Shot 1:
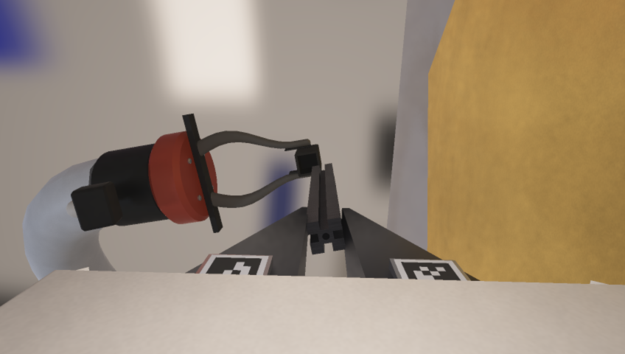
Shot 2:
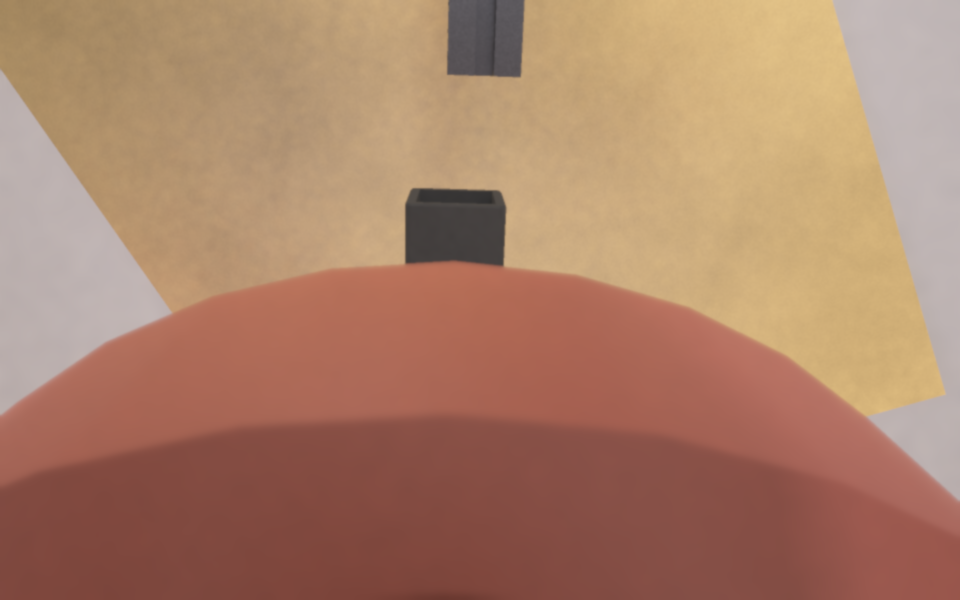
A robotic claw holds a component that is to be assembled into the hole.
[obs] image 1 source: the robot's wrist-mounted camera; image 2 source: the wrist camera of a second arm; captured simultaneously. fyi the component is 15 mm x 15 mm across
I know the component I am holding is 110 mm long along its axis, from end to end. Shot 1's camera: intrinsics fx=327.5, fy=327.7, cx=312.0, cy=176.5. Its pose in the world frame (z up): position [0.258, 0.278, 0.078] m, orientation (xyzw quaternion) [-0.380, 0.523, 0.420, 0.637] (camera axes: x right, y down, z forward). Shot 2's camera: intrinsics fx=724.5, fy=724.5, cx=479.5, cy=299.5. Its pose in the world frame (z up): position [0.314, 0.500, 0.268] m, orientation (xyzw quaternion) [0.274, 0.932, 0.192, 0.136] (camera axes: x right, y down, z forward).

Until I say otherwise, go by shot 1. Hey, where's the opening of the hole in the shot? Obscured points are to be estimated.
(308, 163)

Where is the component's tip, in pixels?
(323, 174)

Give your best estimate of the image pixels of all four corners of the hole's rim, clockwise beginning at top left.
(297, 156), (315, 153), (319, 171), (300, 174)

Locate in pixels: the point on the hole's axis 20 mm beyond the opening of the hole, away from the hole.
(307, 169)

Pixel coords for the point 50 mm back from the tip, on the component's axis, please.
(324, 194)

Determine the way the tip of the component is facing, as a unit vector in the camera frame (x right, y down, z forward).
[0.03, -0.25, 0.97]

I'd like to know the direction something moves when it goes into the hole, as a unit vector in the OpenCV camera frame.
[0.03, -0.25, 0.97]

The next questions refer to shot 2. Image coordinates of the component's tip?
(482, 75)

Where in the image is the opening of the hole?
(456, 196)

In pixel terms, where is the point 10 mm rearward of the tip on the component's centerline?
(483, 25)

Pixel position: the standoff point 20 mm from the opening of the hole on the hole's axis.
(458, 95)

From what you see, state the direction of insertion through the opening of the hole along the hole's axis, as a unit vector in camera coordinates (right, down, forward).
[-0.03, 0.95, 0.31]

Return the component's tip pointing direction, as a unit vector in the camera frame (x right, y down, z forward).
[-0.03, 0.95, 0.31]

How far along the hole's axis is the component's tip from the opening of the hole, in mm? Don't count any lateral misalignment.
23.8 mm

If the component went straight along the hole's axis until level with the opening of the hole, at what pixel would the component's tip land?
(478, 187)

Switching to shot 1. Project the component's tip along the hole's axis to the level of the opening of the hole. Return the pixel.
(323, 167)

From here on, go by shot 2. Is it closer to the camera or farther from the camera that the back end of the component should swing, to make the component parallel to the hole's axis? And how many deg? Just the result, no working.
0°

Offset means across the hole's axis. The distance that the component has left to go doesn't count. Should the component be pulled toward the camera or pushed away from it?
pulled

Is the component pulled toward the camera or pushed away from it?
pushed

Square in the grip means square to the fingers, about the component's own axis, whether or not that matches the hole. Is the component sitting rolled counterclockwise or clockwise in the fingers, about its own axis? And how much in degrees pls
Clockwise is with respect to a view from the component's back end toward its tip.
Counterclockwise, 12°

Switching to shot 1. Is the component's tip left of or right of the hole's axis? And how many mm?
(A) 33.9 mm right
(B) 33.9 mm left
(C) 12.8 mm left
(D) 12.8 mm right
D
